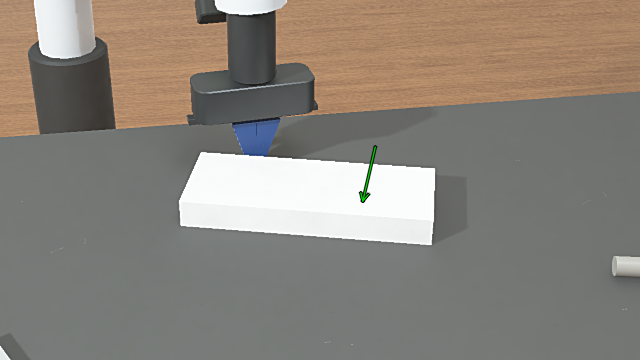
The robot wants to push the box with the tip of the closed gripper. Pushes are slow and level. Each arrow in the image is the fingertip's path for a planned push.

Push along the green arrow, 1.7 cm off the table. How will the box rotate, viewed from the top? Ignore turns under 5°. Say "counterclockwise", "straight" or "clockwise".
clockwise
